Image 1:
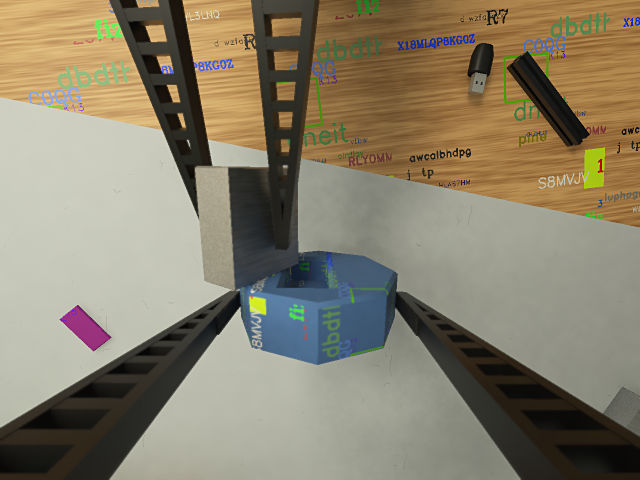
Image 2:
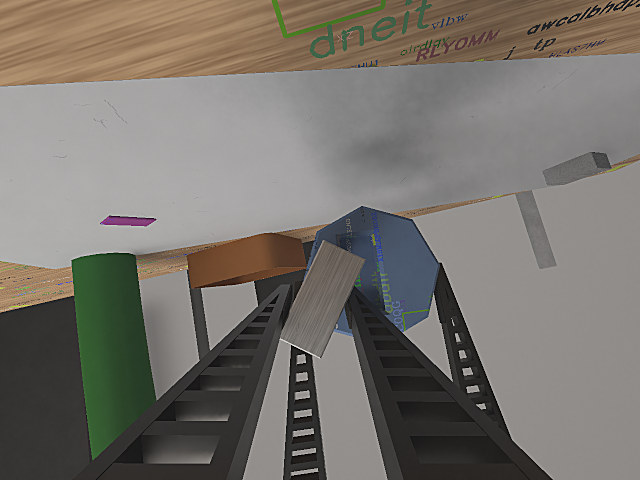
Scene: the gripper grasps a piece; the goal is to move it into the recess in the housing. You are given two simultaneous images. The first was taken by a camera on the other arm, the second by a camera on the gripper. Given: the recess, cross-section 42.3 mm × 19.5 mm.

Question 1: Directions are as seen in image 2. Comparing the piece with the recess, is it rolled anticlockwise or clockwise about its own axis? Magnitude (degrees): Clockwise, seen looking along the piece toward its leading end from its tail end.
33 degrees clockwise
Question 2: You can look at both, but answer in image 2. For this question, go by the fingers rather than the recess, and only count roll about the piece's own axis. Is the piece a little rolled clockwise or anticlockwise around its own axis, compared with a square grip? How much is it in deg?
25 degrees clockwise
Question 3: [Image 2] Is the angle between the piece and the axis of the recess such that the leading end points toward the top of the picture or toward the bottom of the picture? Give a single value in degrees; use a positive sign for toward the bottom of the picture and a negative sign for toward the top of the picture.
0
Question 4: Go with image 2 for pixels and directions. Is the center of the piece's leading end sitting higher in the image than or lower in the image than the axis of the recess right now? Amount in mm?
9 mm lower
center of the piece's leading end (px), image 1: (255, 272)
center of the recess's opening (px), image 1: (307, 269)
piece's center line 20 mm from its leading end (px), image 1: (253, 229)
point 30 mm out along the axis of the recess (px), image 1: (307, 206)
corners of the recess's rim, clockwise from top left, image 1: (291, 257), (326, 257), (329, 286), (281, 286)
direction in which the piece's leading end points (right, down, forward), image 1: [-0.01, 0.97, 0.23]
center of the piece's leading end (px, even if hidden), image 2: (320, 290)
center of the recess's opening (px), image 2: (362, 273)
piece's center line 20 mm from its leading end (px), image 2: (321, 293)
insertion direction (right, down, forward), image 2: [-0.01, 0.10, 1.00]
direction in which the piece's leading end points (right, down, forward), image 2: [-0.01, 0.10, 1.00]
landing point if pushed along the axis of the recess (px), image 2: (320, 290)
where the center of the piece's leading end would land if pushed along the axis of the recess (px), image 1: (255, 273)
